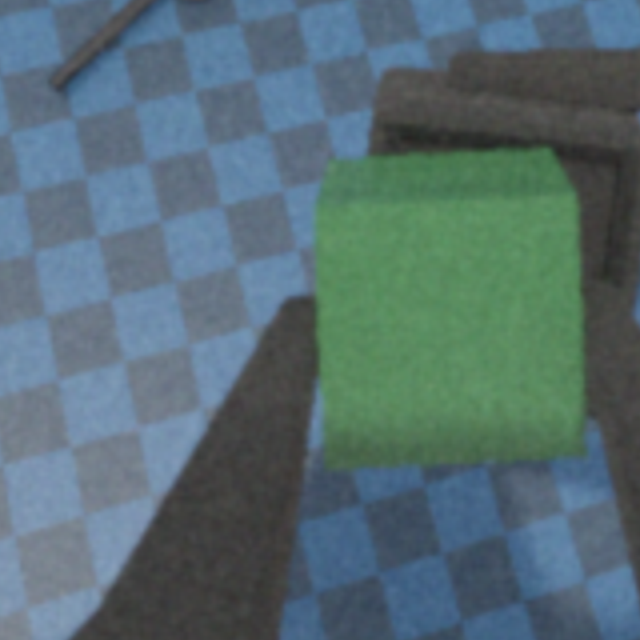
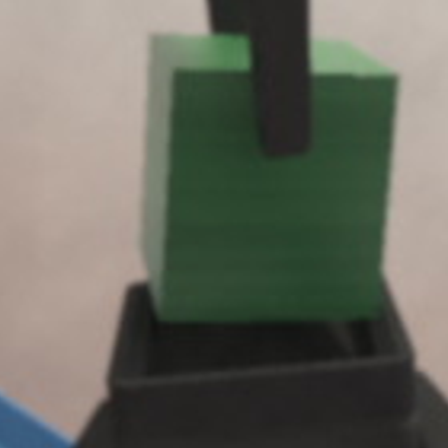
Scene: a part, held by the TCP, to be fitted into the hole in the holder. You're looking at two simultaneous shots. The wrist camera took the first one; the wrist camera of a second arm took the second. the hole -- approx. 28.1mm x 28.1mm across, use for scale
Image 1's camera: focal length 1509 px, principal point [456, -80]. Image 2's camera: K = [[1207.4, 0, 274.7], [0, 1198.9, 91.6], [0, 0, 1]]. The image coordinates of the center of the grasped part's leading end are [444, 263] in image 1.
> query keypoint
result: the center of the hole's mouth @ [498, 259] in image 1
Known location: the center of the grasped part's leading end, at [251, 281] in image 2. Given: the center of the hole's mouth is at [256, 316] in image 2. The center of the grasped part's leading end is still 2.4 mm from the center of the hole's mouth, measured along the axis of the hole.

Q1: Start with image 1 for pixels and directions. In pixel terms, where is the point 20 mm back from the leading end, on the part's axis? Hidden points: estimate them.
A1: [448, 305]
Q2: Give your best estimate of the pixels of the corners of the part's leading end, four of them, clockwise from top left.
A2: [329, 158], [549, 148], [558, 367], [338, 378]
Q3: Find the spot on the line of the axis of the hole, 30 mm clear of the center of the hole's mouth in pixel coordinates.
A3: [507, 362]
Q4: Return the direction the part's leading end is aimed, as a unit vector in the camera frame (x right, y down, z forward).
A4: [-0.03, 0.00, 1.00]
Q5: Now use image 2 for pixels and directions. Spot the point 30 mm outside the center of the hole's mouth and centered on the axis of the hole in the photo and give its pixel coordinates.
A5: [237, 88]
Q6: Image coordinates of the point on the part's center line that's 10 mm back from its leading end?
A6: [256, 209]
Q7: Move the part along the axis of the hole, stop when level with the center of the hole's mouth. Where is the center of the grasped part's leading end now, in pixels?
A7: [252, 298]
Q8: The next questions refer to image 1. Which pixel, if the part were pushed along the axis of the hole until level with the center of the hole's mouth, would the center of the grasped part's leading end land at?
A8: [444, 256]
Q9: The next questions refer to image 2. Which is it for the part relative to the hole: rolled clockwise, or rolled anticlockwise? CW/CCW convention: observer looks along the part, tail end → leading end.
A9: anticlockwise
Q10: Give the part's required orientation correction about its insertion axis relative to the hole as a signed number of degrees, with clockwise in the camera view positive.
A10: 9°
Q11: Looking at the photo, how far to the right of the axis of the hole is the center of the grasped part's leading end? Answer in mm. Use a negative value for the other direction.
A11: 0
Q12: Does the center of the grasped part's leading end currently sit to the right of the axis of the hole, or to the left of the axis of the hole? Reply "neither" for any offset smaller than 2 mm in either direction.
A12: neither
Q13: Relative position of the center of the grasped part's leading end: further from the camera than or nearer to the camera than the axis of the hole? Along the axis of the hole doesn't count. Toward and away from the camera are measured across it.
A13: further
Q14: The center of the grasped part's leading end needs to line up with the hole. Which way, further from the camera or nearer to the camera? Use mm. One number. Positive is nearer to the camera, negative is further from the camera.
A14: 7
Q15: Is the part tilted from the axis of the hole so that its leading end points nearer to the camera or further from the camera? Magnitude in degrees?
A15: 0 degrees
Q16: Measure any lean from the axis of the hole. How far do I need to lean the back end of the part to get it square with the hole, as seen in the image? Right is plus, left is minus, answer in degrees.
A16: -8°
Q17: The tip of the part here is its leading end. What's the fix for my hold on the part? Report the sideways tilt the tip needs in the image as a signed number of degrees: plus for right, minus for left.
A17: 8°
